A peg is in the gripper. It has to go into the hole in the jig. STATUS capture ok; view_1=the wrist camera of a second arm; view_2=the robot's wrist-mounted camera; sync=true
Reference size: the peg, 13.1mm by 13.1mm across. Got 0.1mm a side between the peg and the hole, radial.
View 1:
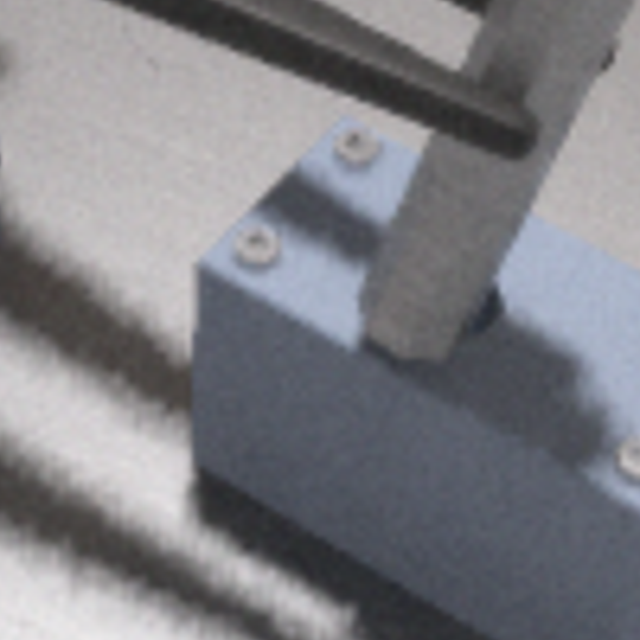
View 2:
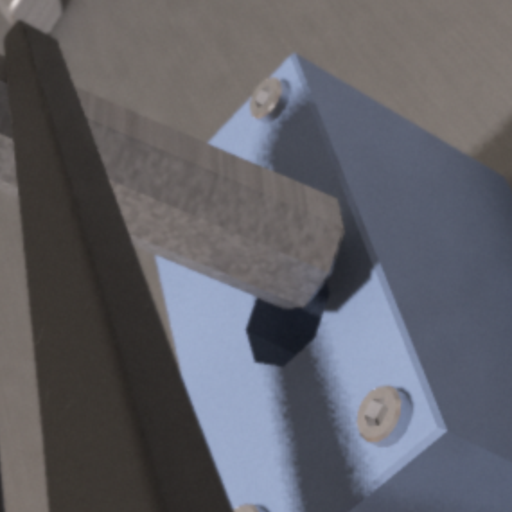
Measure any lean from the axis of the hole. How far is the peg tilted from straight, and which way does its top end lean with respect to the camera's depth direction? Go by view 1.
5 degrees, top end away from the camera

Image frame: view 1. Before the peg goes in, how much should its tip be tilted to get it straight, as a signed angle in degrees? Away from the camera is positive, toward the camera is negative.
+5°

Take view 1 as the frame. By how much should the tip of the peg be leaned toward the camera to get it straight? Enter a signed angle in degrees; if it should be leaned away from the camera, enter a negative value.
-5°

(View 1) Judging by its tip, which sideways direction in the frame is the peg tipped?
Left

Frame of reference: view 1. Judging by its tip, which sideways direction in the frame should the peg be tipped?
Right

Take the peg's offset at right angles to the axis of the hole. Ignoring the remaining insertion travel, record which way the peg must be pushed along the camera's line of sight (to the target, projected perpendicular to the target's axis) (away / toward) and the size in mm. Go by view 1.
Away, 8 mm

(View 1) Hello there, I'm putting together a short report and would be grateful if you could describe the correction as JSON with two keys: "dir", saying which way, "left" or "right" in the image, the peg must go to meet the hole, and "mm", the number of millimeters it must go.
{"dir": "right", "mm": 4}

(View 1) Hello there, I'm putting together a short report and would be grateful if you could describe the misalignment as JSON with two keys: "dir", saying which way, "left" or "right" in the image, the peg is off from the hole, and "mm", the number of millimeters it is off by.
{"dir": "left", "mm": 4}
